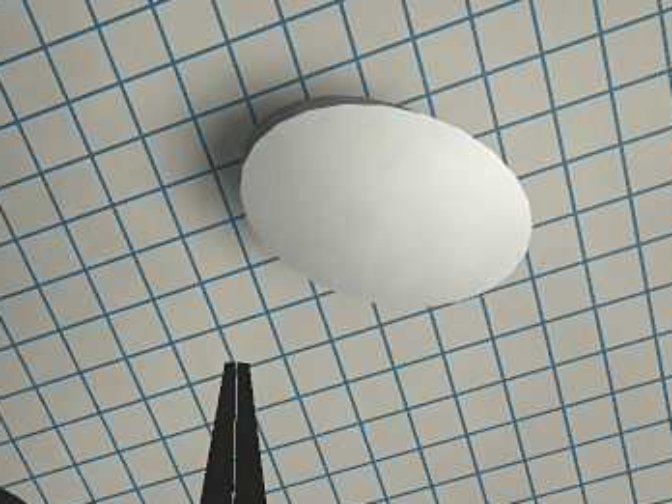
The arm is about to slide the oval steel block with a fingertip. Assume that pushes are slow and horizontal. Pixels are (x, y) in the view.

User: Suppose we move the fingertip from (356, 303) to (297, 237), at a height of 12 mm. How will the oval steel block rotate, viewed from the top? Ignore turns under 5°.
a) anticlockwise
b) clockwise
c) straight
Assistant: b
